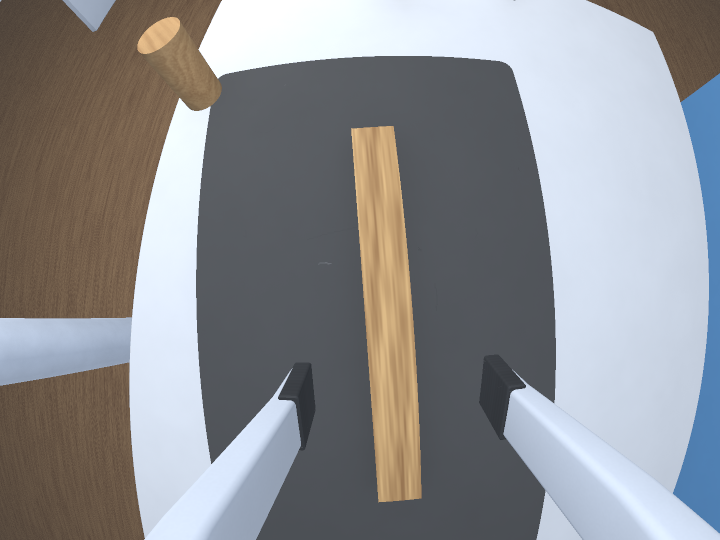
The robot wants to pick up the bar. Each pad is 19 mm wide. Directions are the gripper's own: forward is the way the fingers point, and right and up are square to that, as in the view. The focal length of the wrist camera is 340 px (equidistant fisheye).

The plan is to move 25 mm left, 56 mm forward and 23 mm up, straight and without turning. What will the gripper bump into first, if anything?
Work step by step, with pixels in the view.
Path of the gripper's tip: [399, 386] to [341, 296]
Height above the table: 94 mm to 46 mm
Nothing is in the way.
Answer: Nothing

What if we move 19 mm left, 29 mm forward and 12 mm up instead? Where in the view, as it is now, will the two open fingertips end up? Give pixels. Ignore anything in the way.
[281, 334] and [424, 332]

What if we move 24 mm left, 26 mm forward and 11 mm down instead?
[275, 381] and [413, 380]

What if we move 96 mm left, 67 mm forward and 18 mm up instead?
[180, 301] and [278, 301]

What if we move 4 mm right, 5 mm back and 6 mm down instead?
[324, 405] and [493, 396]
